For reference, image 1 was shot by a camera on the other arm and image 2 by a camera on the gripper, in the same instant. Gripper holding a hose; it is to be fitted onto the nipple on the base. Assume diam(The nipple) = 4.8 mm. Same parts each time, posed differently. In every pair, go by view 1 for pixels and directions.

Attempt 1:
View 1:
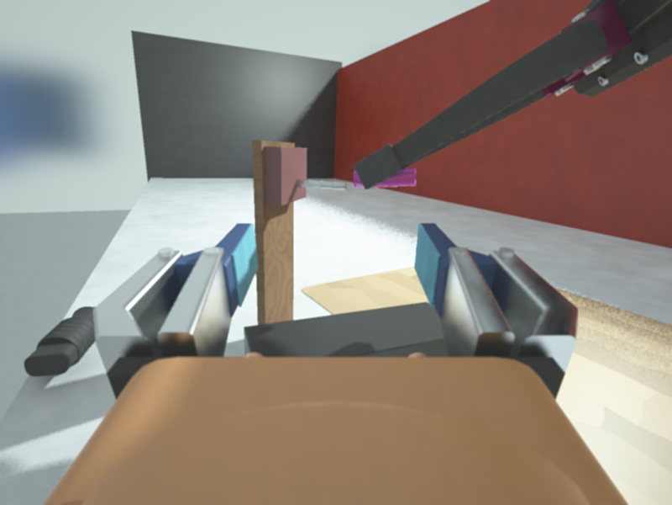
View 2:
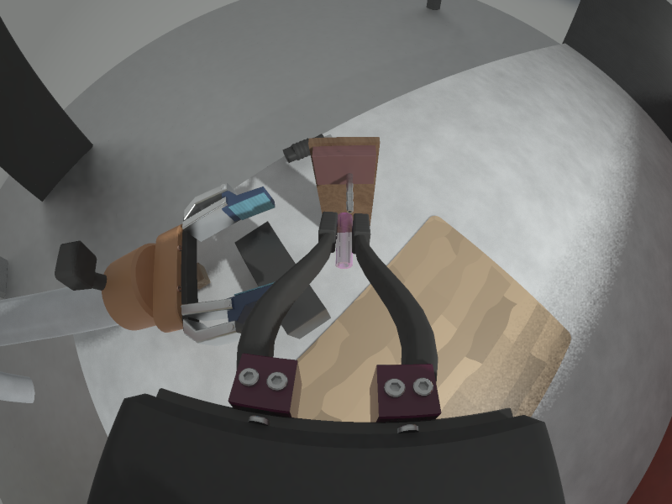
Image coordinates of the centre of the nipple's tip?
[345, 186]

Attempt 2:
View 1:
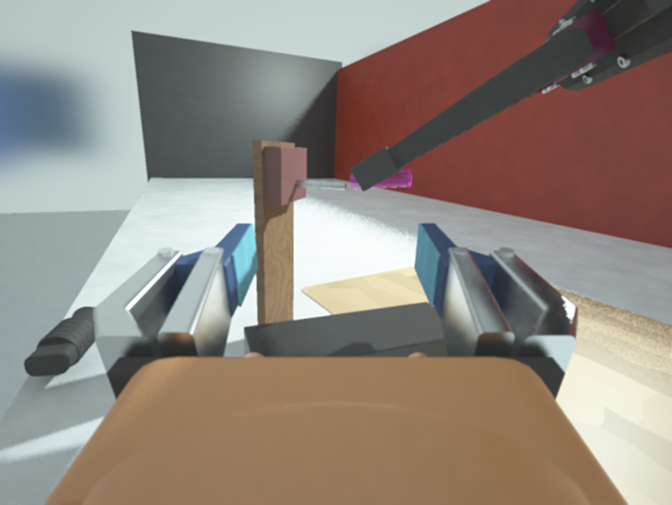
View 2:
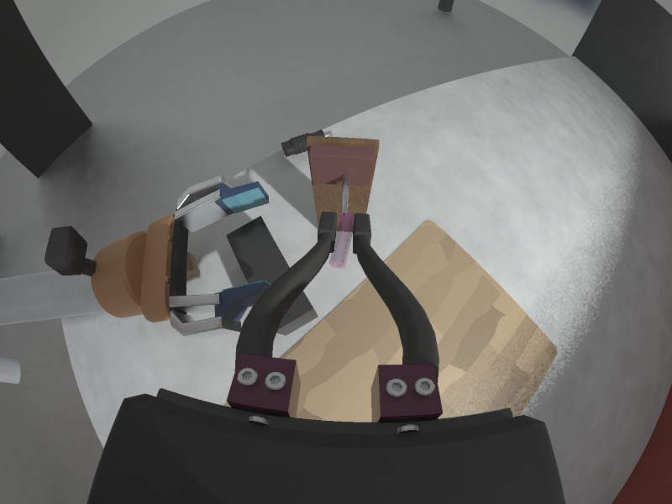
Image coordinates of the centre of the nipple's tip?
[345, 186]

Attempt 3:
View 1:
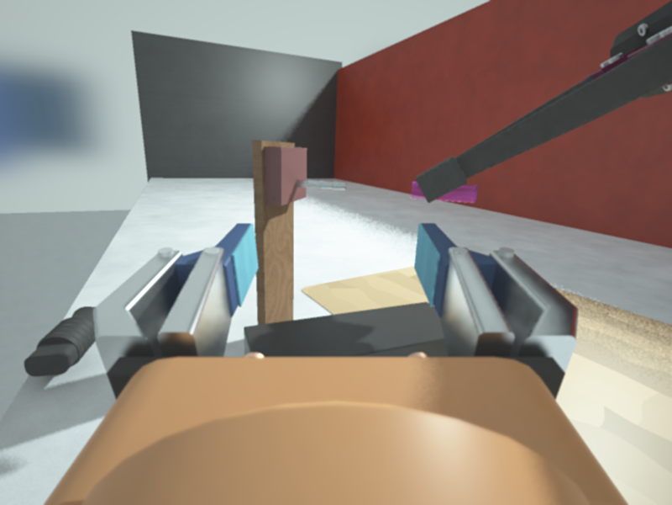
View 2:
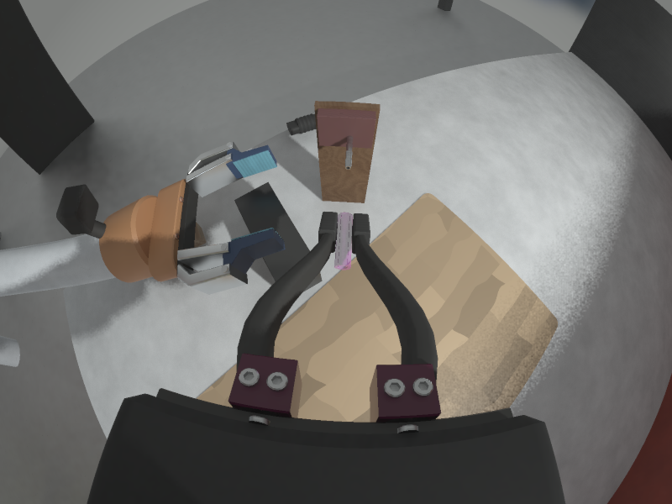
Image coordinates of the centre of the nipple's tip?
[345, 186]

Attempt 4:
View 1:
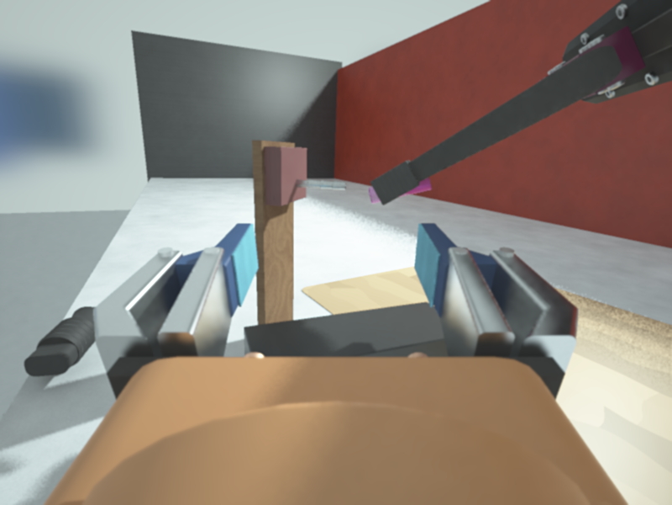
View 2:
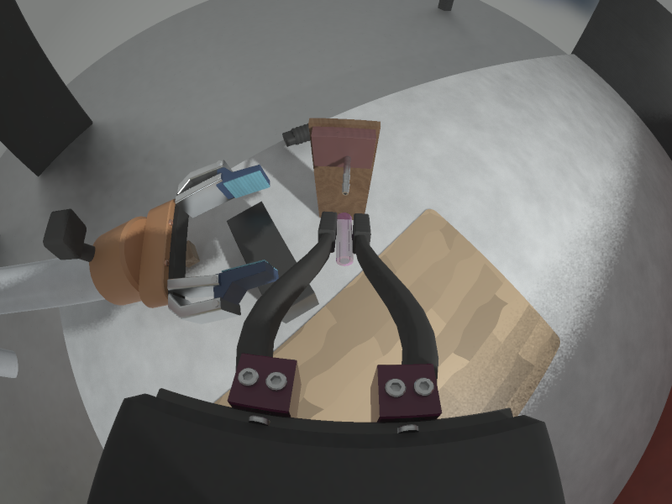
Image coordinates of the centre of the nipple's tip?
[345, 186]

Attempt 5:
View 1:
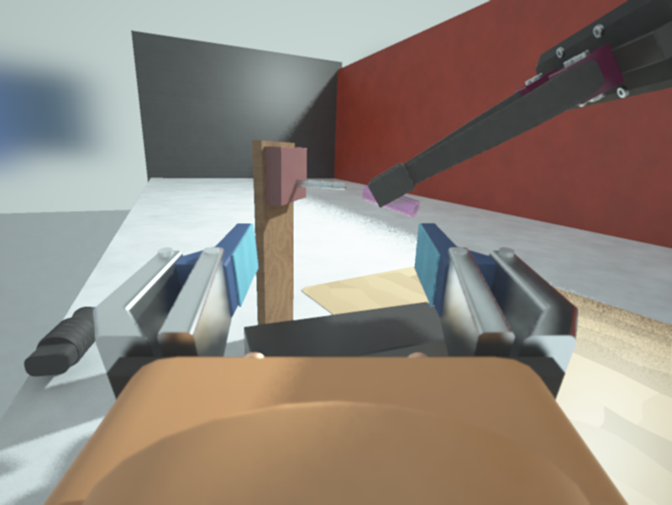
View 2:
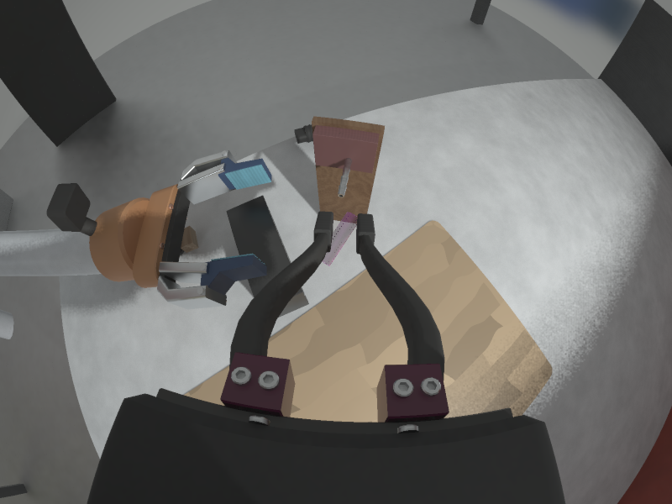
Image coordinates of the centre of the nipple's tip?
[345, 186]

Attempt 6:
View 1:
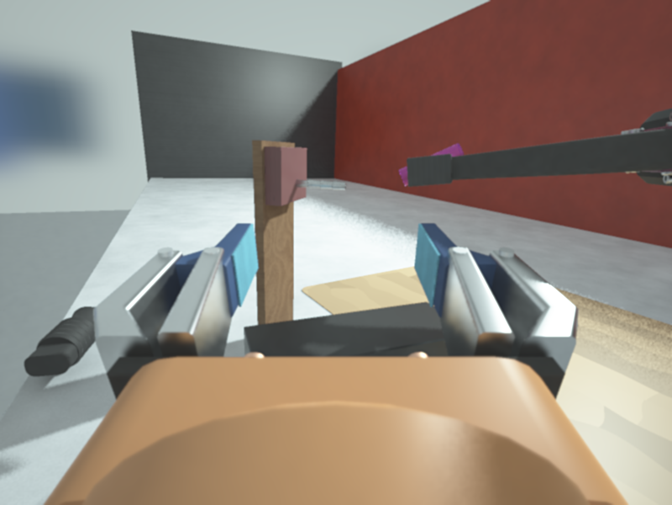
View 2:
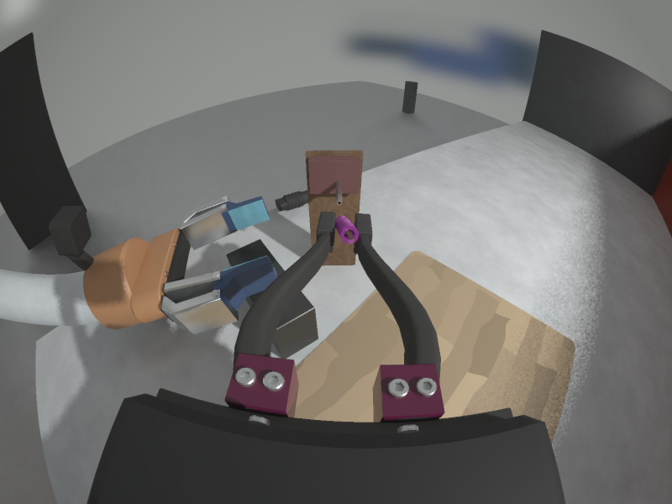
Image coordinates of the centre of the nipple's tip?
[345, 186]
